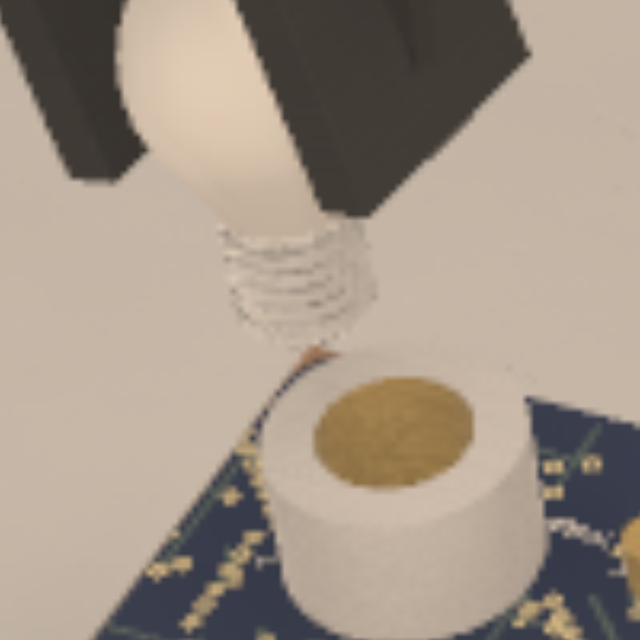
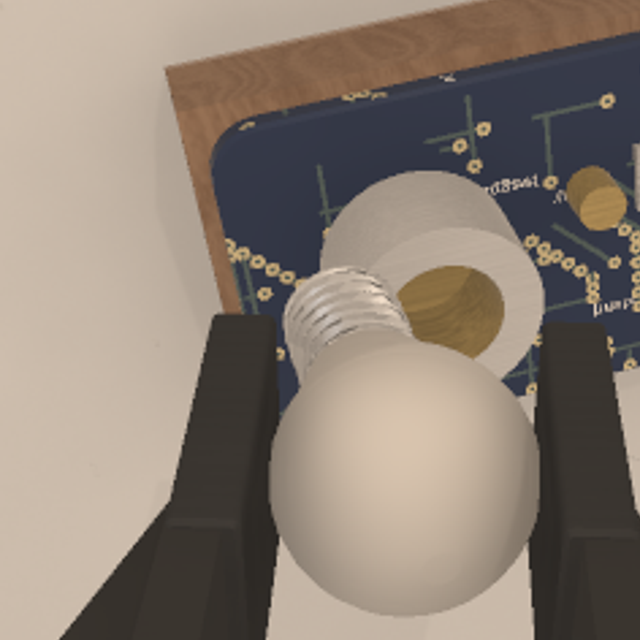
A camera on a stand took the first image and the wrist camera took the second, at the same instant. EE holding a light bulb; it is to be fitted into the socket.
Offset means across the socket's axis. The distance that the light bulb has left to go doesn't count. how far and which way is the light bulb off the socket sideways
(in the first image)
6 mm left
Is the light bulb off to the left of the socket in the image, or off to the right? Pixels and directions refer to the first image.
It's off to the left.
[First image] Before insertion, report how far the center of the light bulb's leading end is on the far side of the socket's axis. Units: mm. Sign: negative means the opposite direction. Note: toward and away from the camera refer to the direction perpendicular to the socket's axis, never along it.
14
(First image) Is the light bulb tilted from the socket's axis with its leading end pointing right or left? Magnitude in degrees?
Left, 1 deg
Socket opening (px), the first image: x=393, y=432
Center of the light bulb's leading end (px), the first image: x=304, y=302
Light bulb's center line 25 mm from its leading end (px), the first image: x=270, y=102
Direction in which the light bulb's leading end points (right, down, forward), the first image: [0.13, 0.81, 0.57]
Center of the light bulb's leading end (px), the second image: x=339, y=314
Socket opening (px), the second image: x=444, y=319
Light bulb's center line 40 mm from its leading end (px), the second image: x=430, y=540
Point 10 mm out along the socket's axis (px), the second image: x=466, y=364
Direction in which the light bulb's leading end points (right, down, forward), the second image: [-0.25, -0.55, 0.80]
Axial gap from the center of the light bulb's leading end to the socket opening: 6 mm
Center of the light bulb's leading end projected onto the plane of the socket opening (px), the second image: x=330, y=289
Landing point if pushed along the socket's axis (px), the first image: x=312, y=346
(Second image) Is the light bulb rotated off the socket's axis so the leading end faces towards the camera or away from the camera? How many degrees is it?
0 deg
